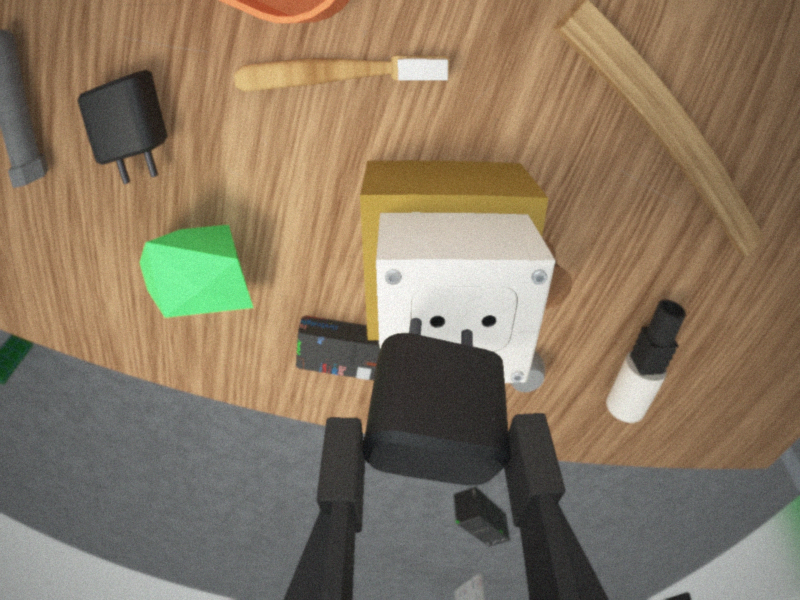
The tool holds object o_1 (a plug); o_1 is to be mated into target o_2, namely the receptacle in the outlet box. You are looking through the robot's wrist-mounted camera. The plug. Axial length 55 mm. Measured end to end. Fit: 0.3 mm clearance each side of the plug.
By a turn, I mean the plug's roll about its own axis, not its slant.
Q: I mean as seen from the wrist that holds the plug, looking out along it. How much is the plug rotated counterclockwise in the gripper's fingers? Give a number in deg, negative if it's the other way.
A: -13
